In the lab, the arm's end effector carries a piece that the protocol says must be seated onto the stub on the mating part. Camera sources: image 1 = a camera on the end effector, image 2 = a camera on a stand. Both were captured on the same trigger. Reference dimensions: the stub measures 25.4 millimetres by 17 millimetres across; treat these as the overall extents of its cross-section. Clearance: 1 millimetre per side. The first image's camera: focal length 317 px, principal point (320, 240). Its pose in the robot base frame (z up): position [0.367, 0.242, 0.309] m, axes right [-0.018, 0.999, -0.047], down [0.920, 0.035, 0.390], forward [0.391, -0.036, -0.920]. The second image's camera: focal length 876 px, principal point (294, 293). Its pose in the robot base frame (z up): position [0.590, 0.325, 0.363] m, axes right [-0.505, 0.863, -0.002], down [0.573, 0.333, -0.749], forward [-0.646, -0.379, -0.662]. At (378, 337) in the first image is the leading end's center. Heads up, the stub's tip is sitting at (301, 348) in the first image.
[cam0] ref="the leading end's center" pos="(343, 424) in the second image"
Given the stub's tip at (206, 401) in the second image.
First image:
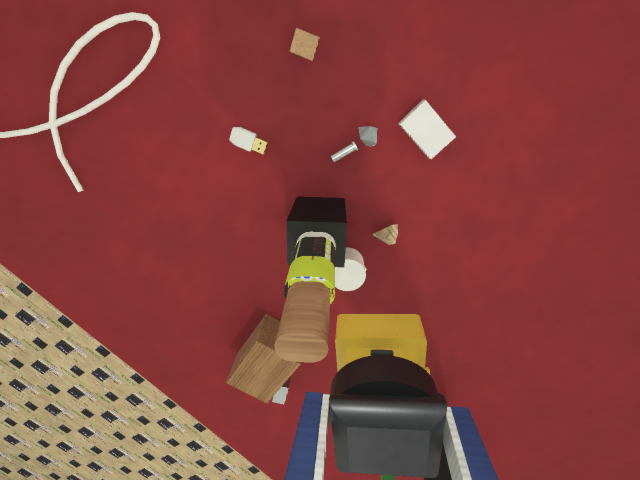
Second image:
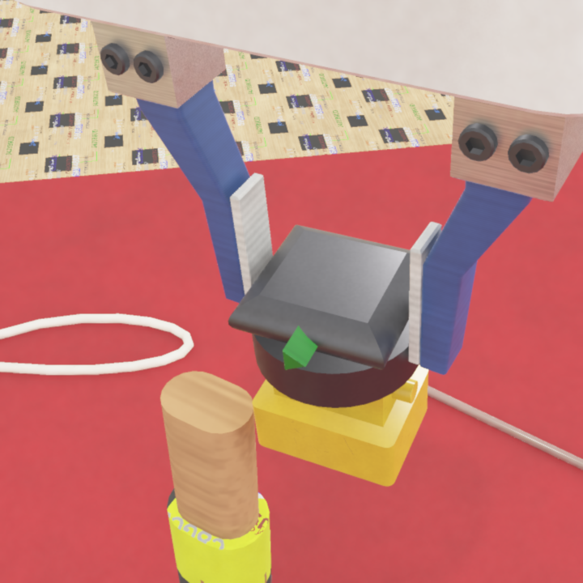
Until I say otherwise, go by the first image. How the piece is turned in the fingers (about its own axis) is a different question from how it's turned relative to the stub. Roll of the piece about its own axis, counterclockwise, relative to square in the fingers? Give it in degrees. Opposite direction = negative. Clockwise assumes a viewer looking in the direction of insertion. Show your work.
Across its leading end, its midline runs from (338, 337) to (418, 338)
Square in the fingers, that would run from (338, 334) to (418, 341)
So it's rolled about 5° counterclockwise
Final answer: 5
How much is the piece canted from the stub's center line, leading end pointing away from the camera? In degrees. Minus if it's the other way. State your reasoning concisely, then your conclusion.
If it were straight, the piece would be seen about 40° from end-on
It's seen about 43° from end-on
Its tail end leans 43 - 40 = 3° farther from the camera, so its leading end points closer to the camera
Final answer: -3
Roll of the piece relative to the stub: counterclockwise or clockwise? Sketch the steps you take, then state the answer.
Across its leading end, its midline runs from (338, 337) to (418, 338)
Matched to the stub, that would run from (338, 334) to (418, 341)
So it's rolled about 5° counterclockwise
Final answer: Counterclockwise
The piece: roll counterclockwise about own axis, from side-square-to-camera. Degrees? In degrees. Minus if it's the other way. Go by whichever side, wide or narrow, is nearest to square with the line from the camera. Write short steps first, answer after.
Across its leading end, its midline runs from (338, 337) to (418, 338)
Square to the camera, that would run from (338, 339) to (418, 336)
So it's rolled about 3° clockwise
Final answer: -3
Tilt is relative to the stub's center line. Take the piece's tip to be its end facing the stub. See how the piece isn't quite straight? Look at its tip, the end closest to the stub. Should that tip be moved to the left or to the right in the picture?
Left
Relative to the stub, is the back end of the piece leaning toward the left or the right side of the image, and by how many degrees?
Toward the left side, 3 degrees
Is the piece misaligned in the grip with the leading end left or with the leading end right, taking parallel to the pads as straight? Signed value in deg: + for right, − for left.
0
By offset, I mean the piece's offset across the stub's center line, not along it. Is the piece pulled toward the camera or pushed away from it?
pulled
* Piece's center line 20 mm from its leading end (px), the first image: (381, 374)
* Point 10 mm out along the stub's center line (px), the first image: (299, 364)
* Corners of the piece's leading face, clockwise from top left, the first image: (336, 313), (420, 313), (417, 360), (340, 359)
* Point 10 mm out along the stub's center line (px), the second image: (204, 374)
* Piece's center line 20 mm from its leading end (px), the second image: (340, 370)
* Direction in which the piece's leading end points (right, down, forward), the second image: [0.08, 0.74, 0.67]
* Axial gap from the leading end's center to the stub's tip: 1.7 mm
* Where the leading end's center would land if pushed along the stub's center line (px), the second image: (343, 429)
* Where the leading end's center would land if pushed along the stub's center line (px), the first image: (377, 335)
